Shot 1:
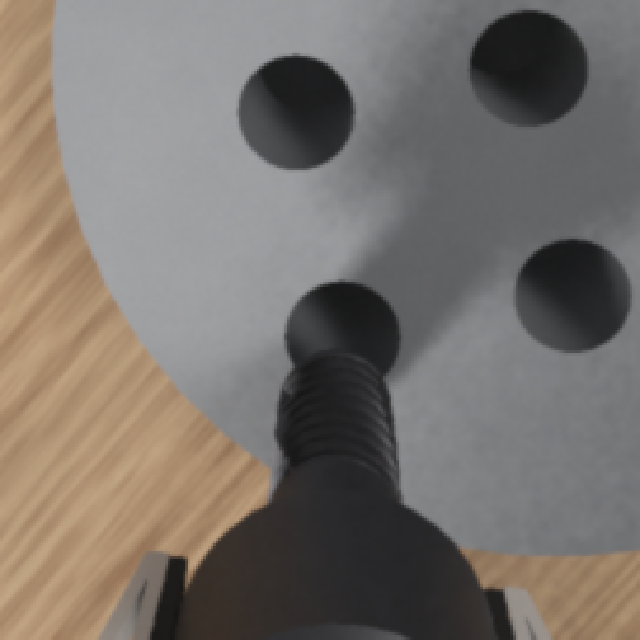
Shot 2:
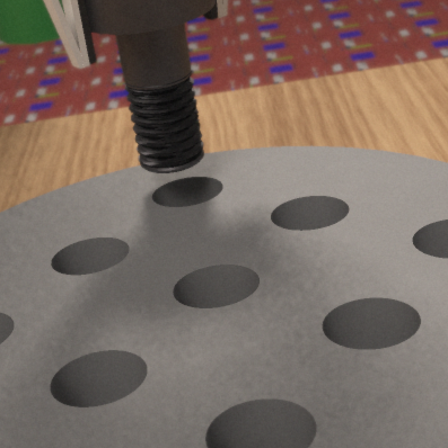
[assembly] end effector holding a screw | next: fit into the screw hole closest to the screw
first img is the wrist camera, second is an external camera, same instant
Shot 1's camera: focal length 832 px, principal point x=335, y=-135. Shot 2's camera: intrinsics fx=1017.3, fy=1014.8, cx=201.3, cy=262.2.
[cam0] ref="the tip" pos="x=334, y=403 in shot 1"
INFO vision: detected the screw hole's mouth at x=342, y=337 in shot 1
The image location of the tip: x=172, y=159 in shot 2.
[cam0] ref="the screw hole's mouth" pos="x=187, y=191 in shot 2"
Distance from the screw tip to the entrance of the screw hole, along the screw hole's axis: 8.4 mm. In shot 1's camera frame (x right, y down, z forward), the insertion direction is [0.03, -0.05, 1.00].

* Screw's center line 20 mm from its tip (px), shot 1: x=334, y=490
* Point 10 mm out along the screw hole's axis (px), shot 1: x=341, y=373
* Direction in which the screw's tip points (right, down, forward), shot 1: [0.00, 0.00, 1.00]
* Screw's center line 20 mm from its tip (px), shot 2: x=161, y=96
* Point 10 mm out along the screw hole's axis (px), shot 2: x=182, y=160
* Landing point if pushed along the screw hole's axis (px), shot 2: x=176, y=185
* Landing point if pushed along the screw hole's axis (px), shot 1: x=336, y=371

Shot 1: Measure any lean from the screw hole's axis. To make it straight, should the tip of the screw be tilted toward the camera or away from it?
The tip should be tilted 3° toward the camera.

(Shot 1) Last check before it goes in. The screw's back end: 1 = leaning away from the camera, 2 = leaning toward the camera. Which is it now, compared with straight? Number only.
2

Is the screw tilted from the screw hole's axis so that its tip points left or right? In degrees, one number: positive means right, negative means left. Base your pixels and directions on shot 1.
-1

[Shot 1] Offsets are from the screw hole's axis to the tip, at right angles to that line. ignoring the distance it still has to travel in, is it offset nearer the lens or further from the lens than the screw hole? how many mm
further from the lens, 6 mm

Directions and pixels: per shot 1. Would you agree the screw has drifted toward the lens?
No

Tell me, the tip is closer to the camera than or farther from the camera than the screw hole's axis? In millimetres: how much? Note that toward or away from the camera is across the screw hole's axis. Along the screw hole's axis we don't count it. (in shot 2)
6 mm farther

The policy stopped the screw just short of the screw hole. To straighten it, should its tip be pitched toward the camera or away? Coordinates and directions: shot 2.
Its tip should be pitched toward the camera.

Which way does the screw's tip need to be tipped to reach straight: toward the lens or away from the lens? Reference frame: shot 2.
Toward the lens, by 3°.
